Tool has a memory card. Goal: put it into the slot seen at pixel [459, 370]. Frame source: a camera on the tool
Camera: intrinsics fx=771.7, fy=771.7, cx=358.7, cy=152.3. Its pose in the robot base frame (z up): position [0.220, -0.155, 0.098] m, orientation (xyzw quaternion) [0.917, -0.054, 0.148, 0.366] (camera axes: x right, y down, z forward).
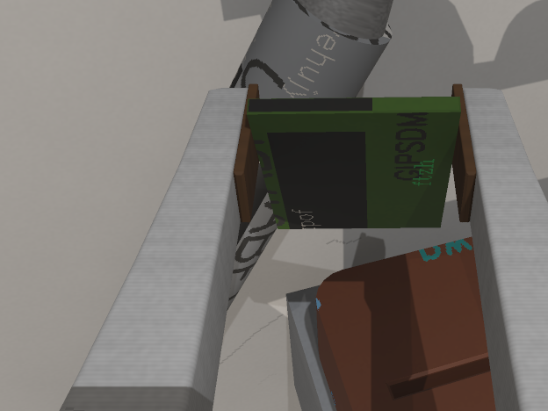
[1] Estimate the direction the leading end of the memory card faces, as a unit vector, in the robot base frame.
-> [0.12, -0.96, -0.27]

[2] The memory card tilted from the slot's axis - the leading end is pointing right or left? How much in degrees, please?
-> left, 1 deg

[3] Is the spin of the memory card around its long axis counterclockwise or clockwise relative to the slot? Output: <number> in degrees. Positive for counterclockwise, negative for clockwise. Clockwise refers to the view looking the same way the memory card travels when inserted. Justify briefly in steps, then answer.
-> Across its leading end, its midline runs from (278, 223) to (440, 221)
Matched to the slot, that would run from (281, 246) to (434, 199)
So it's rolled about 18° clockwise
=> -18

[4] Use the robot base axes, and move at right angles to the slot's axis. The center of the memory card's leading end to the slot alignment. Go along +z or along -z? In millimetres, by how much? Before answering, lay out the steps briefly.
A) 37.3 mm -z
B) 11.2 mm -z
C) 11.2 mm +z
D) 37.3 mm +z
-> Move right ≈ 18.0 mm, along [0.90, 0.00, 0.43]
Move farther from the camera ≈ -3.9 mm, along [0.43, 0.00, -0.90]
z: 18.0 × 0.43 + -3.9 × -0.9 = 11.2 mm
=> C

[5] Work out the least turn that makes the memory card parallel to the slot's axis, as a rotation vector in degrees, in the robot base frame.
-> [-16, 0, -7]

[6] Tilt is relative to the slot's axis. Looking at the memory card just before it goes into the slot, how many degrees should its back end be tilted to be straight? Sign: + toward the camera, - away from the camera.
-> -17°

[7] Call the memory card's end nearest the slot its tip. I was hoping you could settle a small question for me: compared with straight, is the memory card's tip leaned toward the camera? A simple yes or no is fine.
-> No

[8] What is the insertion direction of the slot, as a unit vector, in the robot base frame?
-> [0.00, -1.00, 0.00]

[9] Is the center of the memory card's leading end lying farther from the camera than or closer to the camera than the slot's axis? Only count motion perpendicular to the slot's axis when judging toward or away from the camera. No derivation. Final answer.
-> farther

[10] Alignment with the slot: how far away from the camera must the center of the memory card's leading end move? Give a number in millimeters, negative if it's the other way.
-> -3.9

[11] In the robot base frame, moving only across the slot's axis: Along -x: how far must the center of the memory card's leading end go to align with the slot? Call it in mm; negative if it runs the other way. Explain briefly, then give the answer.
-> Move right ≈ 18.0 mm, along [0.90, 0.00, 0.43]
Move farther from the camera ≈ -3.9 mm, along [0.43, 0.00, -0.90]
x: 18.0 × 0.9 + -3.9 × 0.43 = 14.5 mm
=> -14.5
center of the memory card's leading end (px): (359, 222)
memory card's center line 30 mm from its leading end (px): (354, 113)
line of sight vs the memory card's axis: 24 deg
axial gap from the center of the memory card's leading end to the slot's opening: 30.8 mm
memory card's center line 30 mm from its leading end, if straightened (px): (361, 58)
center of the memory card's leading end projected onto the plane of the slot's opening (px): (357, 338)
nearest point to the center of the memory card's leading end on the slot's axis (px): (480, 255)
